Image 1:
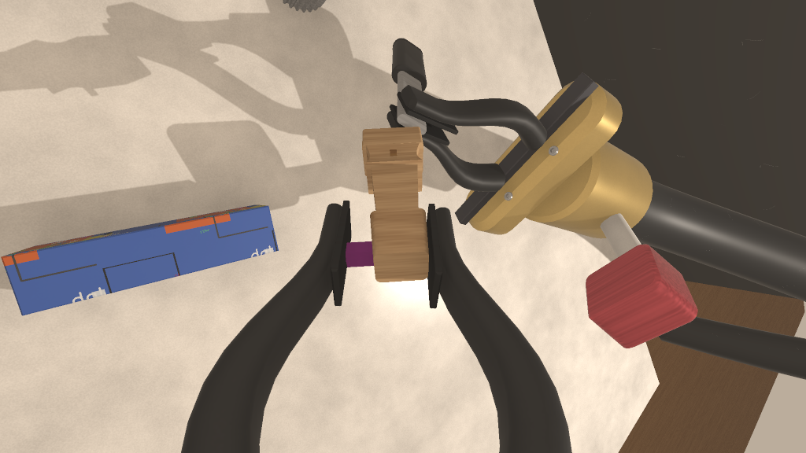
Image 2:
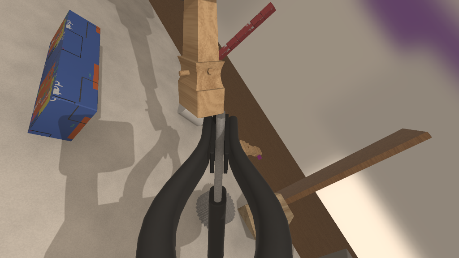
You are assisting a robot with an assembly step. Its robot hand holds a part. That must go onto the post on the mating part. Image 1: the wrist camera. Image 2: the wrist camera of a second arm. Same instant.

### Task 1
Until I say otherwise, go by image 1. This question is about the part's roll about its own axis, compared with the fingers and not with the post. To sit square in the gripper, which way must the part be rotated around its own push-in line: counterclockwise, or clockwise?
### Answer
It must be rotated clockwise, by 4.1 degrees.

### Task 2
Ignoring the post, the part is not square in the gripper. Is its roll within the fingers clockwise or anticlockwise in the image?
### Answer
Anticlockwise

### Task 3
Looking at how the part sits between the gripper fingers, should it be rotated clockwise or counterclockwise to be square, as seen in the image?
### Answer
Clockwise

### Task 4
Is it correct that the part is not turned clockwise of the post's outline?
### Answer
Yes

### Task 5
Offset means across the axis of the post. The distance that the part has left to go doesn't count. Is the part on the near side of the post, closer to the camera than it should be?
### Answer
No

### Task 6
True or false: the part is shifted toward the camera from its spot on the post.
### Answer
False

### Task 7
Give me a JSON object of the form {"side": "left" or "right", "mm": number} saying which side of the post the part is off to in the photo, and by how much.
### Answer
{"side": "left", "mm": 8.6}

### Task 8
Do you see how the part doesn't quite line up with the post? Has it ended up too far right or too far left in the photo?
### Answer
It's ended up too far left.

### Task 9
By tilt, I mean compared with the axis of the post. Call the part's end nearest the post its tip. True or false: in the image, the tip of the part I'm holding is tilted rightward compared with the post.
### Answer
False

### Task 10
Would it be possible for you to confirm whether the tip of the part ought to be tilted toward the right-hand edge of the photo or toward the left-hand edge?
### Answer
It ought to be tilted toward the right-hand edge.

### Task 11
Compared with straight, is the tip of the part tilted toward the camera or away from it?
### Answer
The tip is tilted 1.8° toward the camera.

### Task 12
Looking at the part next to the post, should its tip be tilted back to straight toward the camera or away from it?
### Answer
Its tip should be tilted back away from the camera.
